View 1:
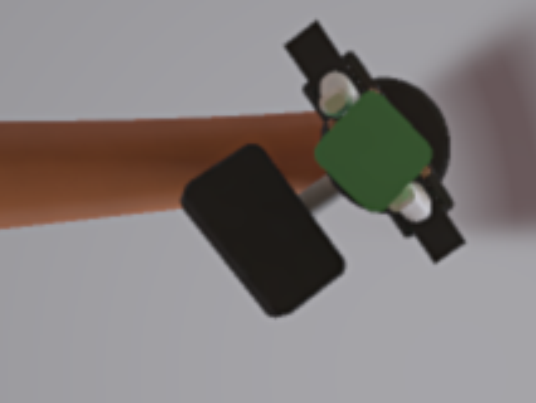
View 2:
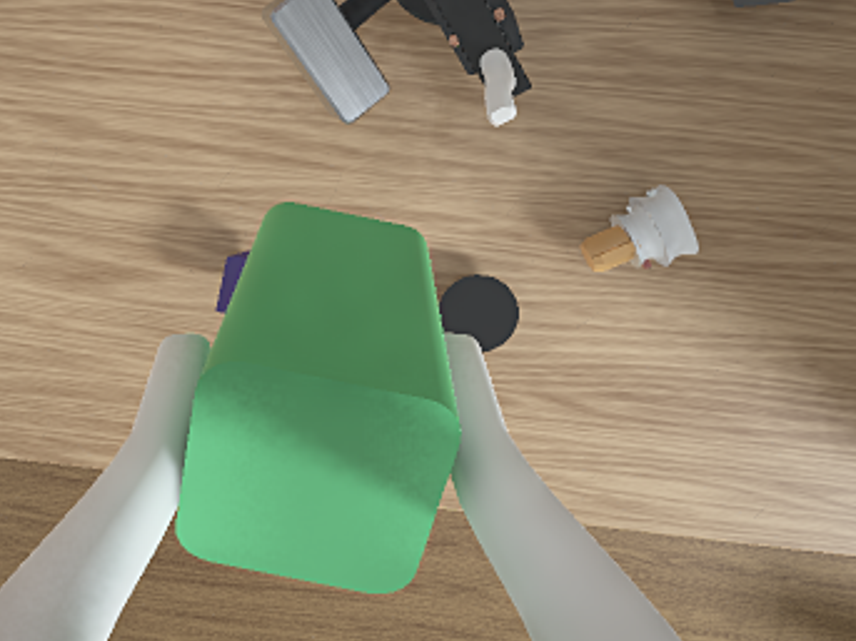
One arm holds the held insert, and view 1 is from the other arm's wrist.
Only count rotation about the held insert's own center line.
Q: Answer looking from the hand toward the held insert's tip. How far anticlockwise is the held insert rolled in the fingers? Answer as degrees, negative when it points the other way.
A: -11

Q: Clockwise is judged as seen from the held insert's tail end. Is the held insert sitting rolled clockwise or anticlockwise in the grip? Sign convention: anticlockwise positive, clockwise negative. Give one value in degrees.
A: -11

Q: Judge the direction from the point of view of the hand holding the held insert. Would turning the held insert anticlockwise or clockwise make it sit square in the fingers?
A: Anticlockwise

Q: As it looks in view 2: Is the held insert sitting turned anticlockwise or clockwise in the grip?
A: Clockwise
